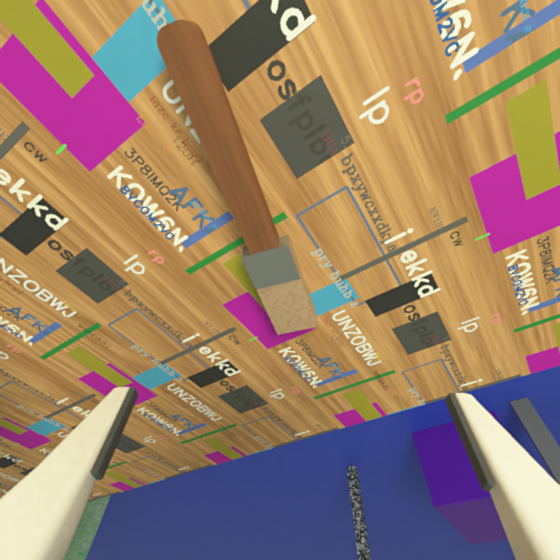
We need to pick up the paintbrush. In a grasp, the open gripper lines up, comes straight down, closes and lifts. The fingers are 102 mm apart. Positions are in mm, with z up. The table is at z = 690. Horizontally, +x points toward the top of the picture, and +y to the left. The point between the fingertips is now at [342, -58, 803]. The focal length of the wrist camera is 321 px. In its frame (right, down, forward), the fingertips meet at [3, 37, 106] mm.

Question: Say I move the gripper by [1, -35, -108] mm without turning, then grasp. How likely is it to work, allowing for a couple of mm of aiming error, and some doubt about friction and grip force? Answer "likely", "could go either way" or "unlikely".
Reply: unlikely

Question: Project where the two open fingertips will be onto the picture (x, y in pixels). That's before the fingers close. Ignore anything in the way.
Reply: [263, 232] and [436, 233]

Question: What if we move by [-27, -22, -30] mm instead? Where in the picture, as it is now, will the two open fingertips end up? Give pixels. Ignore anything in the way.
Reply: [226, 367] and [451, 371]

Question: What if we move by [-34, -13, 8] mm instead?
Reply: [187, 463] and [461, 470]

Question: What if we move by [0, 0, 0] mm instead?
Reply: [138, 390] and [446, 396]

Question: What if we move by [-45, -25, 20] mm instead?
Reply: [216, 511] and [499, 520]
